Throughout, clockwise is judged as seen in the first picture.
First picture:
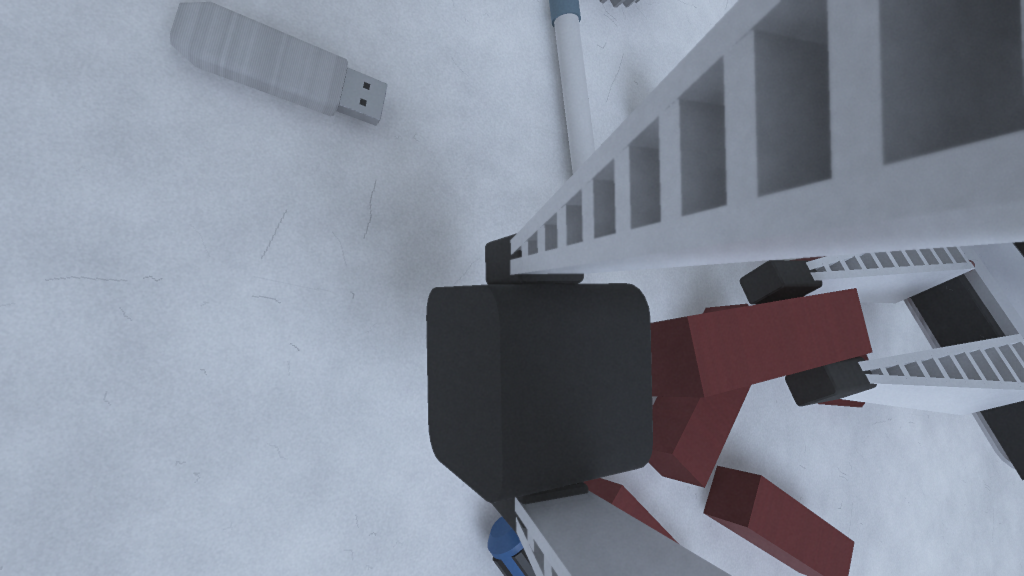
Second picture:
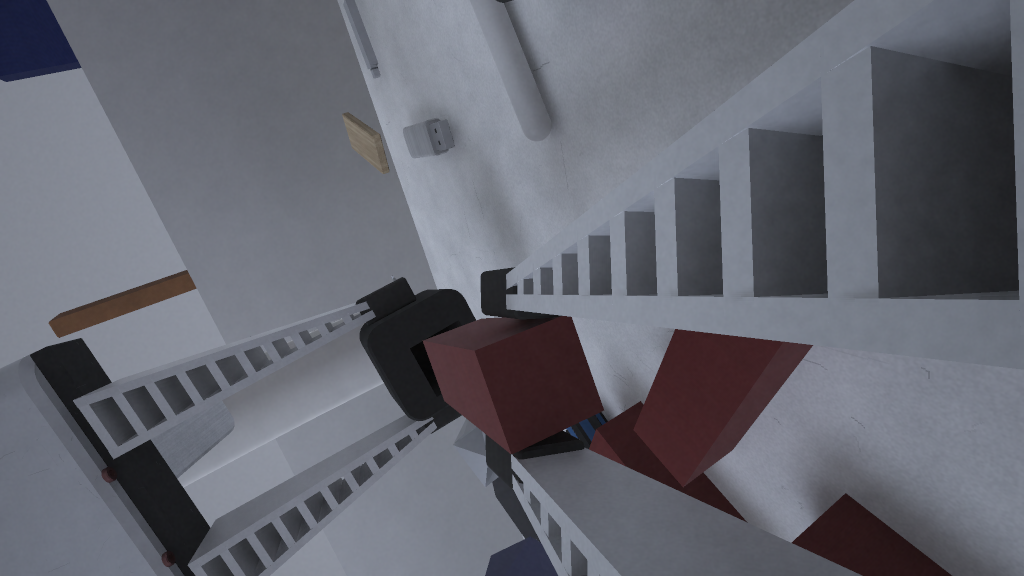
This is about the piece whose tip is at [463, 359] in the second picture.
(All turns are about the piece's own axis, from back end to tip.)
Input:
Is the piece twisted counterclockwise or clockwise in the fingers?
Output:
clockwise
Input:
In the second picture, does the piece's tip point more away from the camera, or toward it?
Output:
away
